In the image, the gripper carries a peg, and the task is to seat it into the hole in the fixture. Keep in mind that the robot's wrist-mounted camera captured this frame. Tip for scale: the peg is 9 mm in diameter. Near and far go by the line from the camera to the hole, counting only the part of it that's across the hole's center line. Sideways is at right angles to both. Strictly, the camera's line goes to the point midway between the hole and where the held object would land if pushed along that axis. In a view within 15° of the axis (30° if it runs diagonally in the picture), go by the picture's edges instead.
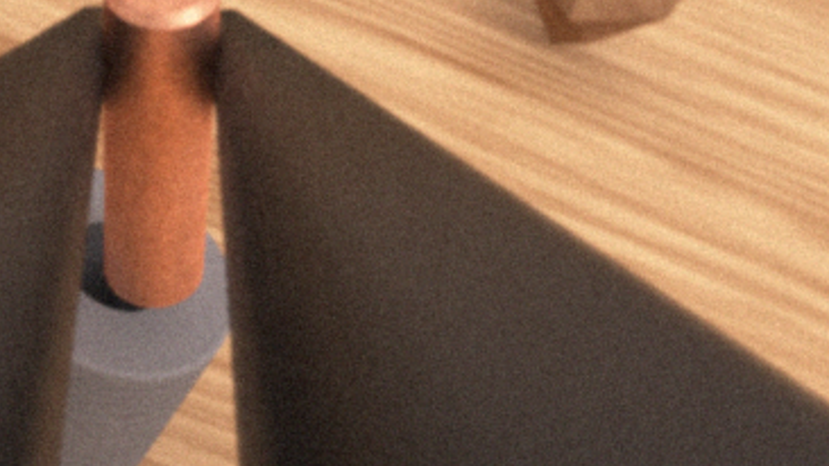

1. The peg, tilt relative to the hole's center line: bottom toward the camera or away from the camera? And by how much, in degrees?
10 degrees away

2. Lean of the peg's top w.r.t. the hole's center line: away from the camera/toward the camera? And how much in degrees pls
10 degrees toward

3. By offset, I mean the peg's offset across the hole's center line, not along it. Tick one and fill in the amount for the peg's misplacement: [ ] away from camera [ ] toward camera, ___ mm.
Toward camera, 1.7 mm

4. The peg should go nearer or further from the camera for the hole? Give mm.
Further, 1.7 mm.

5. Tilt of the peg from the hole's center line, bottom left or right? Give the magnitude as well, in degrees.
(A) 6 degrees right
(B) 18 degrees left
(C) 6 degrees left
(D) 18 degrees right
D

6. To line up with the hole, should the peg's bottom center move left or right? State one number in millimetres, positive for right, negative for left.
-3.2
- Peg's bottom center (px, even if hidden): (153, 272)
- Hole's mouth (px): (117, 266)
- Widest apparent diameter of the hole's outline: 110 px
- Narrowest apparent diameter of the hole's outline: 81 px
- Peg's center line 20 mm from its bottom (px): (157, 125)
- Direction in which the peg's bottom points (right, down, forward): [-0.01, 0.70, 0.71]
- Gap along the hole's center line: 3.5 mm
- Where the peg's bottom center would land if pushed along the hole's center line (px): (139, 295)
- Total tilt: 20 degrees
